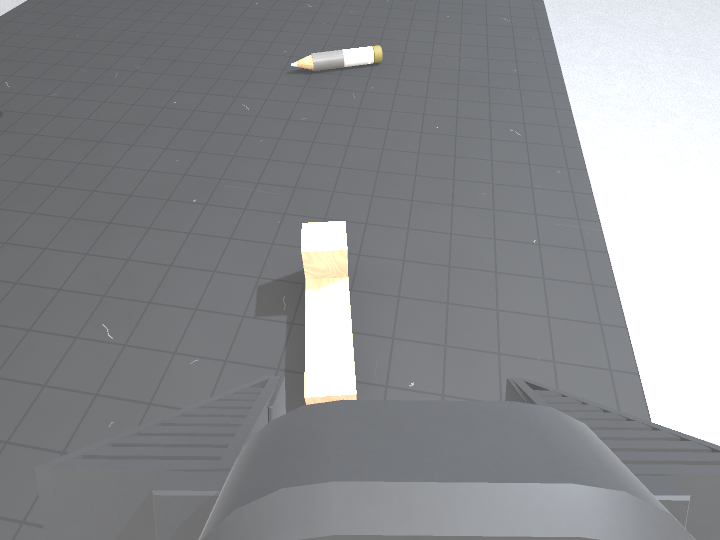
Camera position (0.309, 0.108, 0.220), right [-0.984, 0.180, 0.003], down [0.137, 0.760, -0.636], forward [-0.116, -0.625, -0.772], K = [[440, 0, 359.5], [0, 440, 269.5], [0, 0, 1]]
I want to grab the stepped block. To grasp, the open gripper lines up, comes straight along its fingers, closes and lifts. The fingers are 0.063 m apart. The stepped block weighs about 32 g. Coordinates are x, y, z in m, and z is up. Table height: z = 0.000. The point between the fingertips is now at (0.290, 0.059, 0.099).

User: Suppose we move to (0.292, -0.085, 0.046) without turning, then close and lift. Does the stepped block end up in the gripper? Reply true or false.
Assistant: false

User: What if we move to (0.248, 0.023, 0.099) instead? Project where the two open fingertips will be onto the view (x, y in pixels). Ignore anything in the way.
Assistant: (398, 281) and (578, 283)

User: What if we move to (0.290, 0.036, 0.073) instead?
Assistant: (290, 370) and (463, 371)
